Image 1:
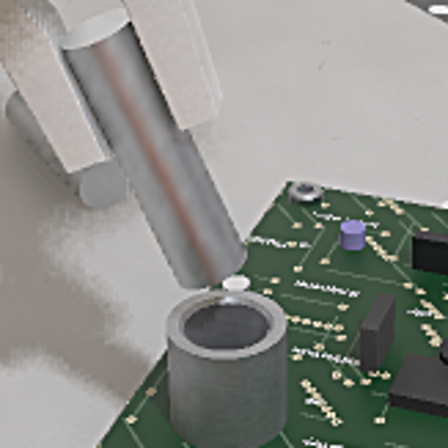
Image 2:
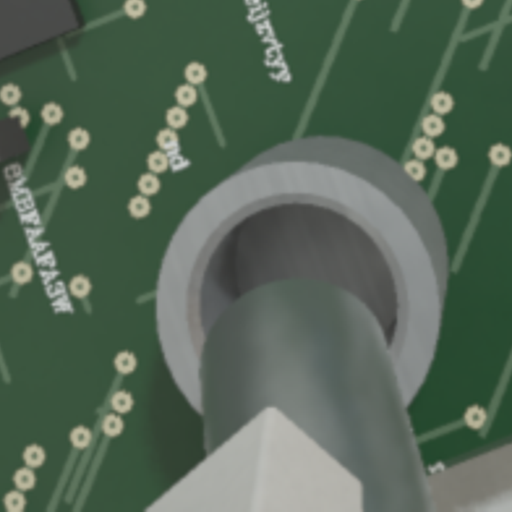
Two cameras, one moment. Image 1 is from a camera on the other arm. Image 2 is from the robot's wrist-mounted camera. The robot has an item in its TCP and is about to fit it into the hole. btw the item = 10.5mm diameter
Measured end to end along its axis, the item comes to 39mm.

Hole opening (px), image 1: [226, 322]
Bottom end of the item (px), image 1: [212, 267]
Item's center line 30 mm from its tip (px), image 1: [123, 84]
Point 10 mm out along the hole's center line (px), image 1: [224, 263]
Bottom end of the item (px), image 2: [294, 367]
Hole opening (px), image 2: [296, 307]
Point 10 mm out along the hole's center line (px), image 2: [275, 342]
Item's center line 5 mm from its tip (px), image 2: [303, 417]
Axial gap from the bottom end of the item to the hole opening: 9.3 mm
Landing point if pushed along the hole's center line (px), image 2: [312, 333]
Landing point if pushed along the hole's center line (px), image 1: [214, 321]
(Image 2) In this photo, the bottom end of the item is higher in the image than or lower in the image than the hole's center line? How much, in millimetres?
Lower, 1.5 mm
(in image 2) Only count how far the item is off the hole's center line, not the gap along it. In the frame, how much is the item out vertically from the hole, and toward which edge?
1.5 mm, toward the bottom edge
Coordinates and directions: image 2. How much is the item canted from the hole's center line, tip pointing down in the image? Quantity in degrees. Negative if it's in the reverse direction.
-17
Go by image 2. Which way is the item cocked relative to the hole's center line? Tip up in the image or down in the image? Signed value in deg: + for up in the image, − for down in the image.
17
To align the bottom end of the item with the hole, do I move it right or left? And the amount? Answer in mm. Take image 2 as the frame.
Left, 0.9 mm
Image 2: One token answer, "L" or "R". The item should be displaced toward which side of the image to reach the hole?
L
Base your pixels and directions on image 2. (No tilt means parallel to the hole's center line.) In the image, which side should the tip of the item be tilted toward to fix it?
Right
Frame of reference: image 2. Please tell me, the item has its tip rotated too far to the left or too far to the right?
Too far to the left.
